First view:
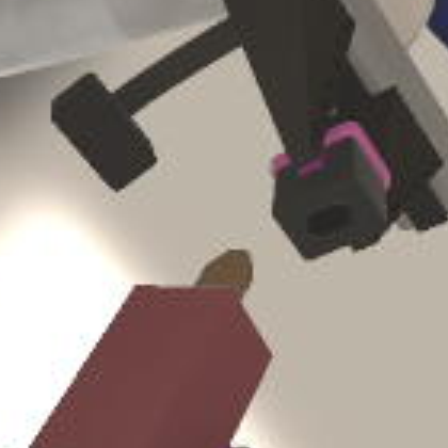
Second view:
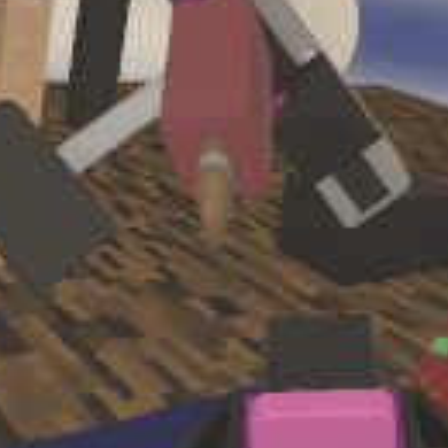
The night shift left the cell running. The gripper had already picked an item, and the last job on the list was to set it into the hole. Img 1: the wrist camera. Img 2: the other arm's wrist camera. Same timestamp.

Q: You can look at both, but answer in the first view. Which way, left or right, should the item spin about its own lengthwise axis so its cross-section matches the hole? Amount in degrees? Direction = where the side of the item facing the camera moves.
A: 9° left

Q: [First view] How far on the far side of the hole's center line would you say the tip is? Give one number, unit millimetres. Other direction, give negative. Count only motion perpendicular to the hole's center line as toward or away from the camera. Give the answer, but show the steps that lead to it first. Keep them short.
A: The first view: tip at [239, 254], hole at [329, 221]
The second view: tip at [213, 227], hole at [320, 370]
Let g be the gap along the axis, d the offset away from the first view's camera, and s the offset to the right in the first view
s ≈ -19.0 mm
In the first view it looks 7.6 mm out along the axis: 0.58 g + 0.81 d + 0.06 s = 7.6
In the second view it looks -19.9 mm across the axis (right is positive): 0.82 d + 0.57 s = -19.9
Solving: g = 30.5 mm, d = -11.1 mm
Answer: -11.1

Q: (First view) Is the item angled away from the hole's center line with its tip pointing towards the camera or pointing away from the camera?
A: towards

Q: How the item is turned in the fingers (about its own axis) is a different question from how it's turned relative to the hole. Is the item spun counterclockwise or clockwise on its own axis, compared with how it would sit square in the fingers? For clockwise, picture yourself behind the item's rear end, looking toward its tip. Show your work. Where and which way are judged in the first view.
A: Across its tip, its midline runs from [236, 249] to [242, 260]
Square in the fingers, that would run from [239, 250] to [238, 259]
So it's rolled about 31° counterclockwise
Answer: counterclockwise

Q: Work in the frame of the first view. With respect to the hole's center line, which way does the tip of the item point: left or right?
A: right

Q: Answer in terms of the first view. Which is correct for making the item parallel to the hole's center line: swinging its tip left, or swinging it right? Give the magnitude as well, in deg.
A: 18° left
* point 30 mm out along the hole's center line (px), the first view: [328, 304]
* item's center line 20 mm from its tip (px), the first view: [197, 327]
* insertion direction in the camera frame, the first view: [0.21, -0.49, 0.84]
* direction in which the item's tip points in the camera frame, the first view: [0.48, -0.61, 0.62]
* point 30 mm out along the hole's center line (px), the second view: [316, 265]
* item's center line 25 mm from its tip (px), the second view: [218, 132]
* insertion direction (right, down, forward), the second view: [0.01, 0.35, -0.94]
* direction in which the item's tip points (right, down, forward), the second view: [0.03, 0.67, -0.74]
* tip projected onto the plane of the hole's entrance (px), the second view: [197, 328]
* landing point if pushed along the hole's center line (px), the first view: [251, 175]

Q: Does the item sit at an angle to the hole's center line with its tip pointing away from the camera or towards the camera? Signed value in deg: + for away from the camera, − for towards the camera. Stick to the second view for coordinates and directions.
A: +22

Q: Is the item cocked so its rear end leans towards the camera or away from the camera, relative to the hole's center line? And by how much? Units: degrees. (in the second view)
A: 22° towards
